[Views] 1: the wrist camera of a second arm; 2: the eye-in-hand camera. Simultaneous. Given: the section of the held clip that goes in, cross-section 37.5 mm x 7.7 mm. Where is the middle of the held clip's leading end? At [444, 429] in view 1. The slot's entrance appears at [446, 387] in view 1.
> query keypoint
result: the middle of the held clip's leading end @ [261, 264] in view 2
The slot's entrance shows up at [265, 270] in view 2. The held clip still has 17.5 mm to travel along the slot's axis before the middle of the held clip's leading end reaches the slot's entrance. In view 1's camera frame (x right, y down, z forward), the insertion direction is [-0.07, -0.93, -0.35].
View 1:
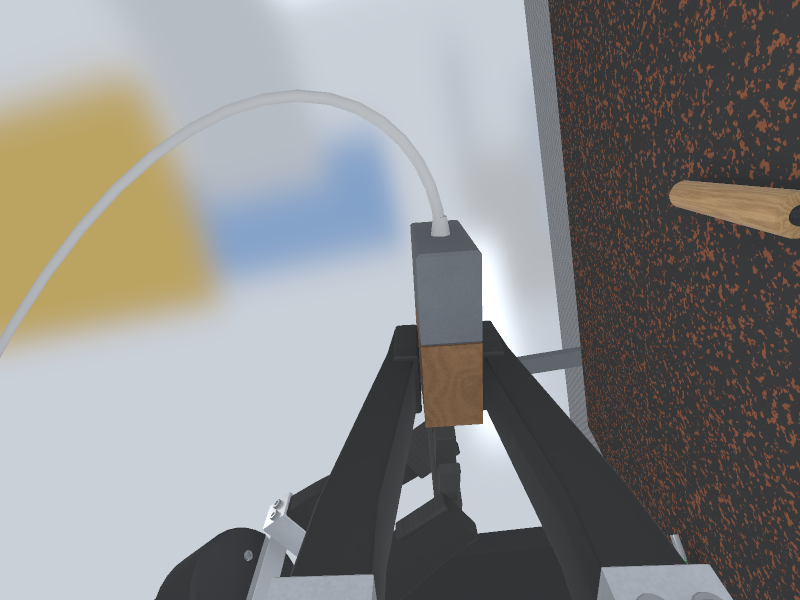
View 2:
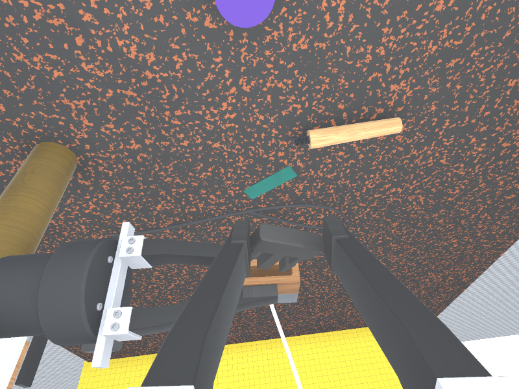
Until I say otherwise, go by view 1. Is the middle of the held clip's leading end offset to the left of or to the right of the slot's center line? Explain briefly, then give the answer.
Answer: Leading end at [444, 429], slot at [446, 387]
Gap along the axis ≈ 17.5 mm
Pushed straight in, it lands at [443, 390]
Its miss has a component of 3.3 px to the left
Scale that way ≈ 2.7 px/mm
Offset = 3.3 / 2.7 = 1.2 mm
So: Left
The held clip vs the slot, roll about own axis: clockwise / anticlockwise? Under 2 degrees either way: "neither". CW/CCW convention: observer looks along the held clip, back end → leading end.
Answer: neither
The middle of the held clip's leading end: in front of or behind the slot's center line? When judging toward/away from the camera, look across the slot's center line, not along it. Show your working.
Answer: View 1: leading end at [444, 429], slot at [446, 387]
View 2: leading end at [261, 264], slot at [265, 270]
Let g be the gap along the axis, d the offset away from view 1's camera, and s the offset to the right in view 1
s ≈ -1.2 mm
In view 1 it looks 16.0 mm out along the axis: 0.85 g - 0.52 d = 16.0
In view 2 it looks -2.0 mm across the axis (right is positive): 1.0 d - 0.01 s = -2.0
Solving: g = 17.6 mm, d = -2.0 mm
So: In front
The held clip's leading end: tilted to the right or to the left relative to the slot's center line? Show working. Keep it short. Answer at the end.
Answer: Leading end at [444, 429]
30 mm back along its center line: [443, 461]
If it were straight, that would be at [447, 491]
The difference has a component of 2.5 px to the left
At about 2.39 px/mm, that's 2.5 / 2.39 = 1.0 mm
Its back end leans asin(1.0 / 30) = 2° that way, so its leading end points to the right
So: Right
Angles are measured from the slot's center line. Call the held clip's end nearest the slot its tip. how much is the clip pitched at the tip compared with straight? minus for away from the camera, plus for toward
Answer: +27°
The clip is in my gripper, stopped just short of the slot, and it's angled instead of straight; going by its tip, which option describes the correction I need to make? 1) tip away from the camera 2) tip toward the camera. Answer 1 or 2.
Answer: 1
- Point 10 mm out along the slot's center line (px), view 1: [447, 410]
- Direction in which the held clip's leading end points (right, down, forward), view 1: [-0.06, -0.67, -0.74]
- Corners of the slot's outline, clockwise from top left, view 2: [239, 266], [291, 263], [292, 275], [239, 278]
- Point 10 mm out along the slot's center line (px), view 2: [264, 265]
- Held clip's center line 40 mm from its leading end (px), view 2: [290, 239]
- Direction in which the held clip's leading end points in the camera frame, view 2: [-0.41, 0.52, 0.75]
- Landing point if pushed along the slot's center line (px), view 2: [262, 272]
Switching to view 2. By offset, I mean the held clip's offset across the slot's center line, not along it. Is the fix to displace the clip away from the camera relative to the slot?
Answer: Yes
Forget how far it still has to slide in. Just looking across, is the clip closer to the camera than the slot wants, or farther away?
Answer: closer
